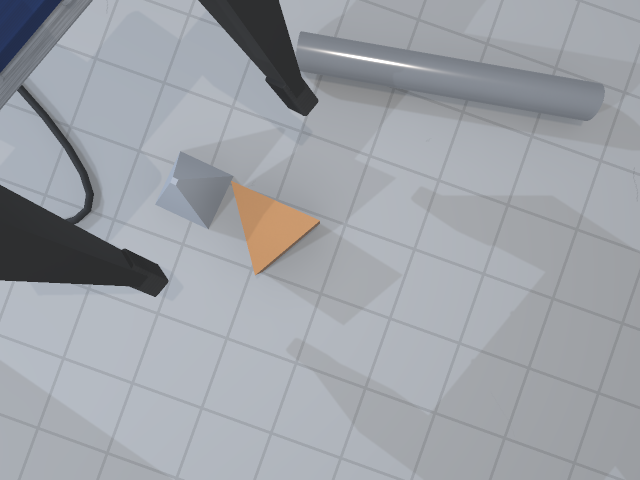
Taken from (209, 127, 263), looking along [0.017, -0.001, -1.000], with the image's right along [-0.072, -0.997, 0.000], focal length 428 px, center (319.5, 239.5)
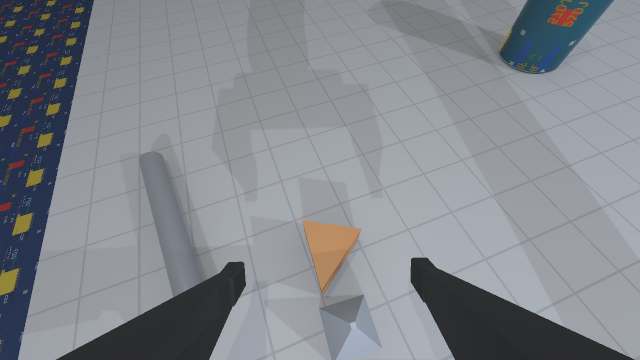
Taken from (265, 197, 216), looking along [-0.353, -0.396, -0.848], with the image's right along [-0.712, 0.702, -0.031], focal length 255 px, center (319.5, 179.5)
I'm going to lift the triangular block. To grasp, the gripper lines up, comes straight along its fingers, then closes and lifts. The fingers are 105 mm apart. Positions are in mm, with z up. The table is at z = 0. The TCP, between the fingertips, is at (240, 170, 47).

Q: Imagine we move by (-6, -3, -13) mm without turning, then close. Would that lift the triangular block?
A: No.

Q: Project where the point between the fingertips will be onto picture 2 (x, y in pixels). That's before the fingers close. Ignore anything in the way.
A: (331, 266)

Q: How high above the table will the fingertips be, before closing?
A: 34 mm

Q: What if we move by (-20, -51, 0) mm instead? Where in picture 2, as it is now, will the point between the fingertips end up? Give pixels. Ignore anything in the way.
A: (297, 202)

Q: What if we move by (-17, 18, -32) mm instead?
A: (361, 283)

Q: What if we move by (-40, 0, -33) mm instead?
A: (362, 245)

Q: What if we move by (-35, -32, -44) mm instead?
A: (329, 227)

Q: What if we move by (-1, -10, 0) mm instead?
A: (317, 259)

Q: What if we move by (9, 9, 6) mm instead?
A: (327, 291)

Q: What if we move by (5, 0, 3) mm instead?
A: (321, 277)

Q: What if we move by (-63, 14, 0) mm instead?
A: (404, 220)
